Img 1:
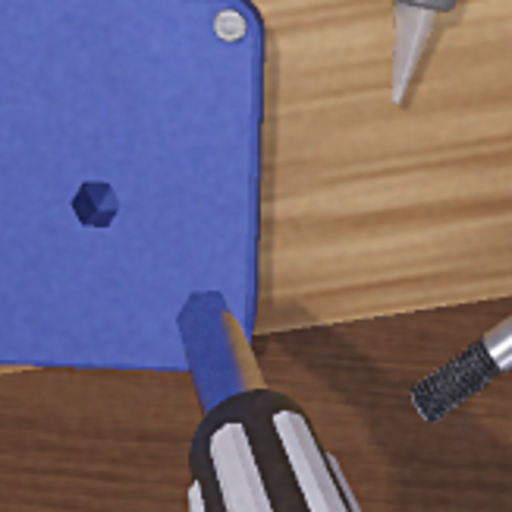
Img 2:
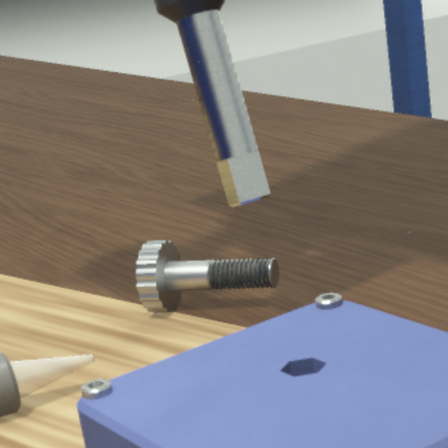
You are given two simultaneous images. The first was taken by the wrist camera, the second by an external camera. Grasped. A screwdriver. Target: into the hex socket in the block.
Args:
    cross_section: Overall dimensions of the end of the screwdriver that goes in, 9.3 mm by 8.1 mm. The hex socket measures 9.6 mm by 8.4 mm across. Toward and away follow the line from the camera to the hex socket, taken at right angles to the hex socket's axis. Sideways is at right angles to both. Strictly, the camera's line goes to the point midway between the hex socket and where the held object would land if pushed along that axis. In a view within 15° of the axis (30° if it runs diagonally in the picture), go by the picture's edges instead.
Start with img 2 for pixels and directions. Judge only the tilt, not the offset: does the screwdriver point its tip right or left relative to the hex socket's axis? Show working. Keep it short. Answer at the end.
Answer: Tip at [250, 202]
30 mm back along its center line: [211, 64]
If it were straight, that would be at [230, 60]
The difference has a component of 19.9 px left
At about 4.82 px/mm, that's 19.9 / 4.82 = 4.1 mm
Its back end leans asin(4.1 / 30) = 8° that way, so its tip points right
Answer: Right
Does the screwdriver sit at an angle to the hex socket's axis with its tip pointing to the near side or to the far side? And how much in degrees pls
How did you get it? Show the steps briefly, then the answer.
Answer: If it were straight, the screwdriver would be seen about 75° from end-on
It's seen about 89° from end-on
Its back end leans 89 - 75 = 14° to the far side, so its tip points to the near side
Answer: Near side, 14 deg
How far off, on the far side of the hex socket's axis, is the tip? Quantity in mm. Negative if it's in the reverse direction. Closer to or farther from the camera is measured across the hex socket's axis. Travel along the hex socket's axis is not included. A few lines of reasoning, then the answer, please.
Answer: Img 2: tip at [250, 202], hex socket at [303, 367]
Img 1: tip at [204, 315], hex socket at [95, 204]
Let g be the gap along the axis, d the offset away from img 2's camera, and s the offset to the right in img 2
s ≈ -6.1 mm
In img 2 it looks 36.4 mm out along the axis: 0.92 g + 0.38 d + 0.01 s = 36.4
In img 1 it looks 24.8 mm across the axis (right is positive): 0.99 d + 0.11 s = 24.8
Solving: g = 29.0 mm, d = 25.7 mm
Answer: 25.7
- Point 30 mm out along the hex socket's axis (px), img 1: [50, 256]
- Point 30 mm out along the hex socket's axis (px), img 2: [284, 225]
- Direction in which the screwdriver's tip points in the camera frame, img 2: [0.27, 0.96, 0.12]
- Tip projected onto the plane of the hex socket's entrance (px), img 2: [268, 327]
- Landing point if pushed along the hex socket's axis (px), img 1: [226, 256]
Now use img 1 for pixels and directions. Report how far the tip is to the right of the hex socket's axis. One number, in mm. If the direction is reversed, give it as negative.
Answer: 25.9
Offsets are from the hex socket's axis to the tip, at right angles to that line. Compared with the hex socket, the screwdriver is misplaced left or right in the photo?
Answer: Right
